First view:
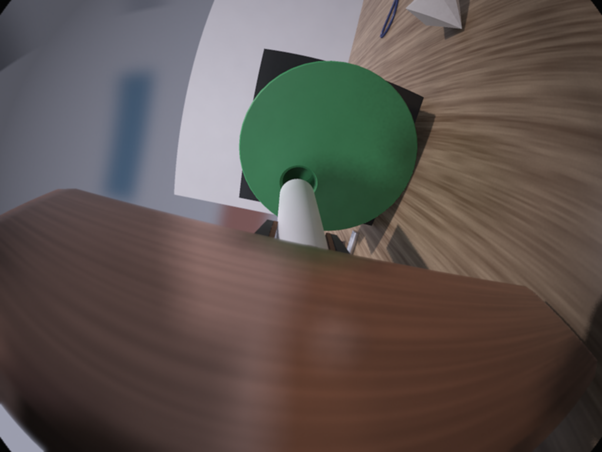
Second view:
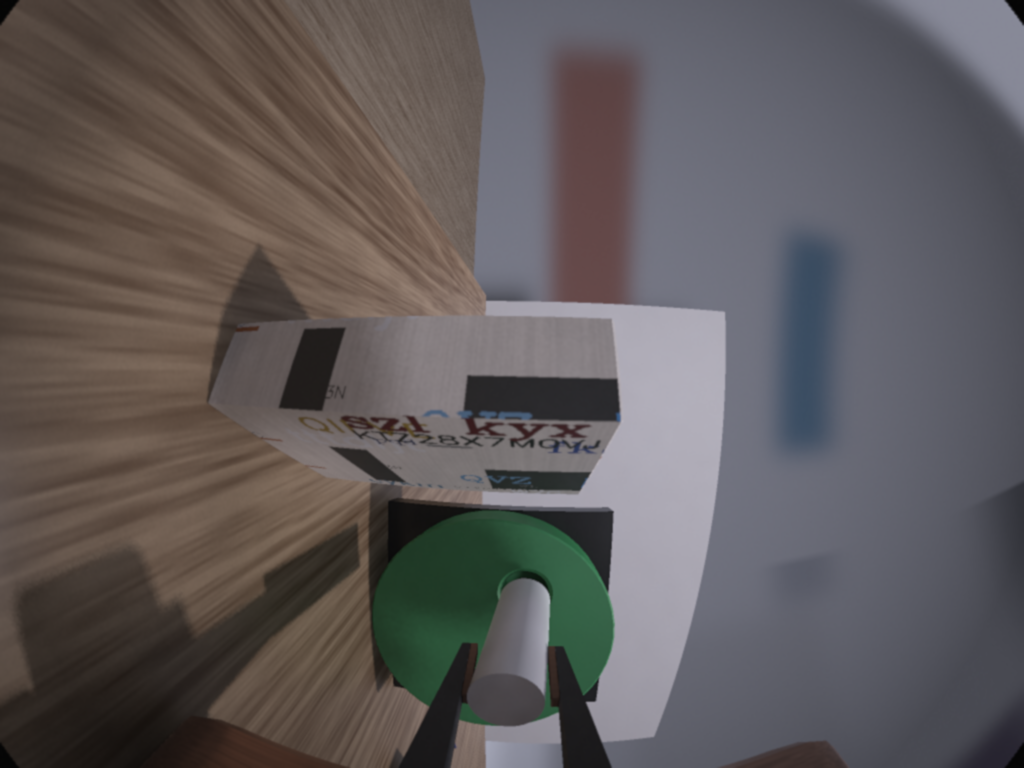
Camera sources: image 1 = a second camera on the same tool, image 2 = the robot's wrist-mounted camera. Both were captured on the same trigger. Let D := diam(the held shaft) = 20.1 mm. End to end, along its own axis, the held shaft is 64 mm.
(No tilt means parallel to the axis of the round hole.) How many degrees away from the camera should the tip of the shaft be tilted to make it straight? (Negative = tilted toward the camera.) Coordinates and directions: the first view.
-4°
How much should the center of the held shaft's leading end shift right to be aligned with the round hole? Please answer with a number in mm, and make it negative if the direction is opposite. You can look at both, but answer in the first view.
0.4
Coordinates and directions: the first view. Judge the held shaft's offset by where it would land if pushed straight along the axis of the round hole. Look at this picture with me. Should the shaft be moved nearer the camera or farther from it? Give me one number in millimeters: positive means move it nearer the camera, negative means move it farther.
+1.9 mm
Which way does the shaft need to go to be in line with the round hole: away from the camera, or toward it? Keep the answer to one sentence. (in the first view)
It needs to go toward the camera.
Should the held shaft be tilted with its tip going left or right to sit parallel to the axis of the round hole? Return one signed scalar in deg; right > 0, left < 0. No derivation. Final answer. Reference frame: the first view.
3
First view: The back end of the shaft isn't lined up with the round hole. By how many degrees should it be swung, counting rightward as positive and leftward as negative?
-3°
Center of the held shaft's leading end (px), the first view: x=297, y=195
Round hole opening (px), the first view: x=298, y=183
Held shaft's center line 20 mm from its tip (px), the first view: x=298, y=210
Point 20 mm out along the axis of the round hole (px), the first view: x=297, y=197
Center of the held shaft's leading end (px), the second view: x=524, y=600
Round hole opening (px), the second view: x=525, y=593
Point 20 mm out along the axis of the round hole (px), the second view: x=524, y=611
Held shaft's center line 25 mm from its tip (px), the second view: x=519, y=630
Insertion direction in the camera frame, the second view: [0.06, 0.18, 0.98]
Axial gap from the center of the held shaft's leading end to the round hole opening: 13.1 mm
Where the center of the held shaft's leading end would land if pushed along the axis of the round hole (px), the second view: x=525, y=589
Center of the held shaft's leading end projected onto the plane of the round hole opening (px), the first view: x=297, y=185
